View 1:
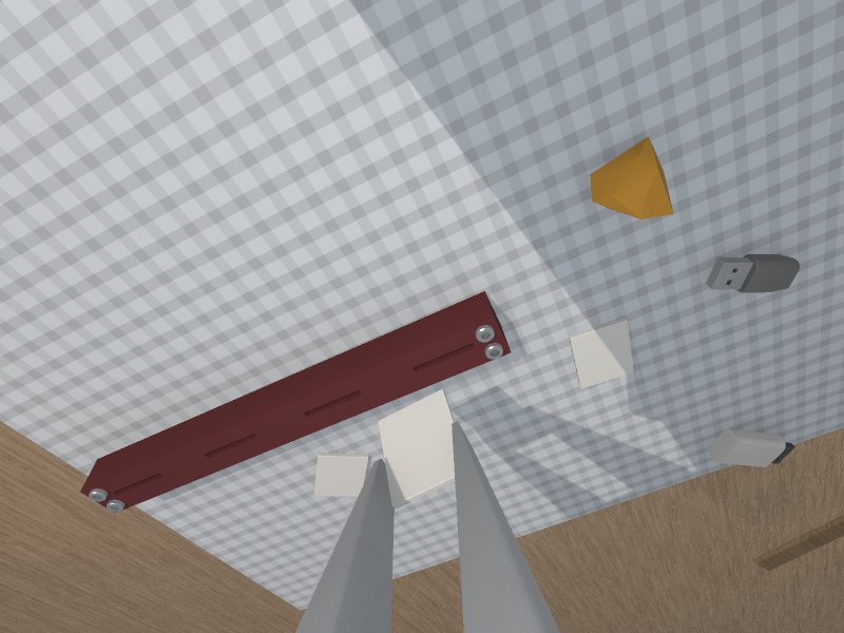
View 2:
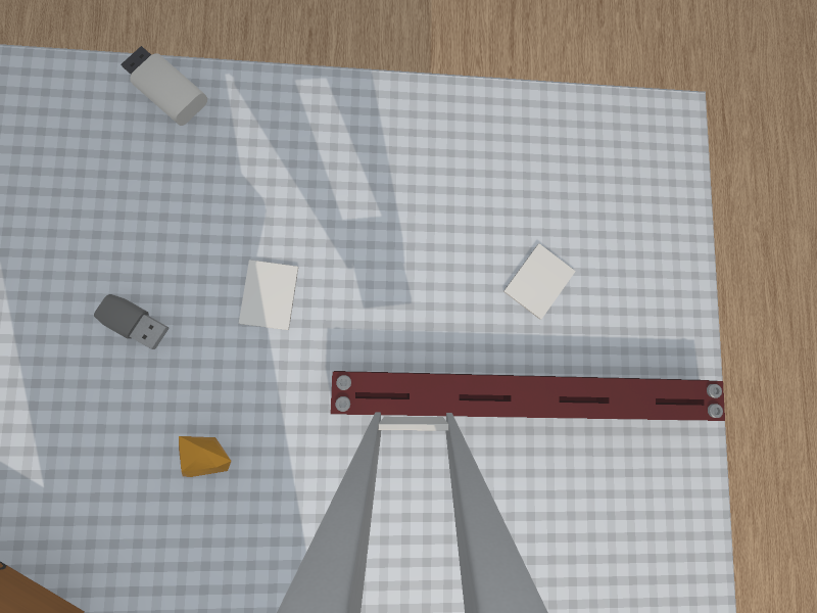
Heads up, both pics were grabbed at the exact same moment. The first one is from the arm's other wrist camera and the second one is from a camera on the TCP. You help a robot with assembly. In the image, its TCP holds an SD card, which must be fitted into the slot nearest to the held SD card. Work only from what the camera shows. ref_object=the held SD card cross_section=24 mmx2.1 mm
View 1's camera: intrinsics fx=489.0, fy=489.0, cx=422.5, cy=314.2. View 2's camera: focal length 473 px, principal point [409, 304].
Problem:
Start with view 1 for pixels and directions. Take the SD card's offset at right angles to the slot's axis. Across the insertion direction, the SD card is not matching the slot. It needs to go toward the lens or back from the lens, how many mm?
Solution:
Back from the lens, 3.1 mm.
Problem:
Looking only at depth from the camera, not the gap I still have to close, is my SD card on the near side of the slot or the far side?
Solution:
It's on the near side.
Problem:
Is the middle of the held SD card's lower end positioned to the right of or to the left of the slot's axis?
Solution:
left
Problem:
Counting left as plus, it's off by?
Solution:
13.8 mm
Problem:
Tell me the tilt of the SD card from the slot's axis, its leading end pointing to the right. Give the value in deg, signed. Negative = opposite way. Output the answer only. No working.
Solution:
-6
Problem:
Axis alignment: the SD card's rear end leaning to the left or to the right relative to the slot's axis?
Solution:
right
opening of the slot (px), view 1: [444, 357]
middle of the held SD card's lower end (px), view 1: [411, 406]
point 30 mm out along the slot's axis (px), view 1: [456, 418]
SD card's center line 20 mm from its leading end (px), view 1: [423, 455]
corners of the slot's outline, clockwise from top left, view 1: [412, 367], [473, 342], [476, 347], [415, 372]
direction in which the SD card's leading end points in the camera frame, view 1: [-0.20, -0.58, 0.79]
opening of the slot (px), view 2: [382, 395]
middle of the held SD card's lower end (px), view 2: [413, 419]
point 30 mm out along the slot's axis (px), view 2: [384, 401]
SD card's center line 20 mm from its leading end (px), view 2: [413, 423]
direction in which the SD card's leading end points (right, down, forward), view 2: [0.01, 0.16, 0.99]
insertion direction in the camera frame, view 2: [-0.08, 0.11, 0.99]
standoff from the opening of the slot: 24.6 mm
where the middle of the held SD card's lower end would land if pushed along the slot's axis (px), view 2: [408, 412]
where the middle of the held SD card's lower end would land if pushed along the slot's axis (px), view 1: [406, 357]
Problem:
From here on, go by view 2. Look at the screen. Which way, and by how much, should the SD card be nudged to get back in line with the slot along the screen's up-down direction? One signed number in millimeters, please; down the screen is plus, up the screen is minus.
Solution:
-7.6 mm
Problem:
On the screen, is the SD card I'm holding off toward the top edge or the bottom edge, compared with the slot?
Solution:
bottom
